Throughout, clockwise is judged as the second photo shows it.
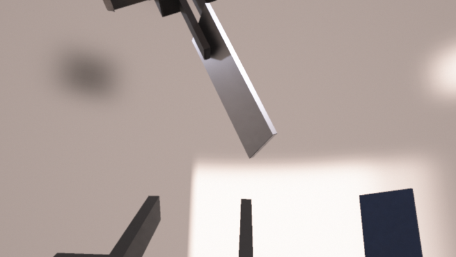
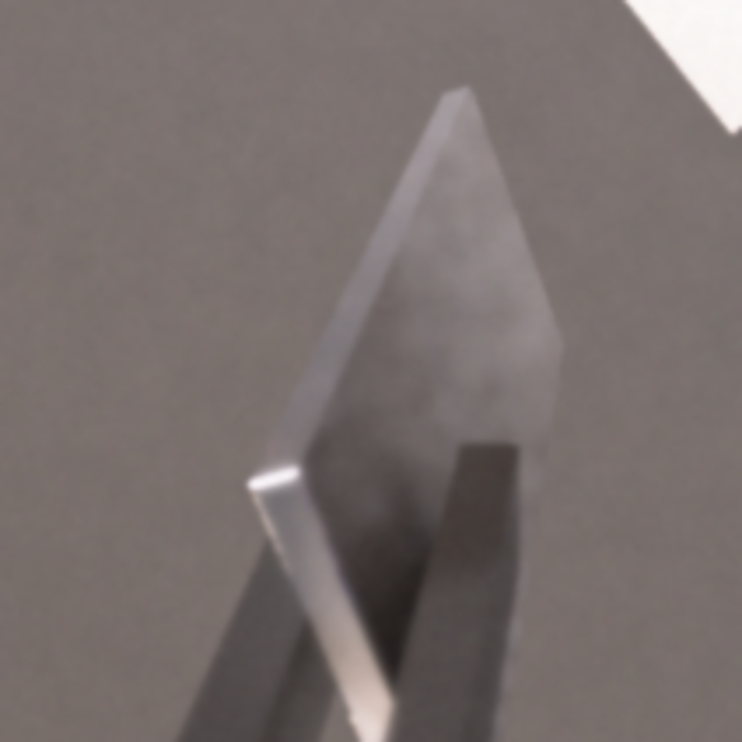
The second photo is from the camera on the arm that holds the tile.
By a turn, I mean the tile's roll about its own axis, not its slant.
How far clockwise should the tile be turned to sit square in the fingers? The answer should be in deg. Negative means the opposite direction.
20
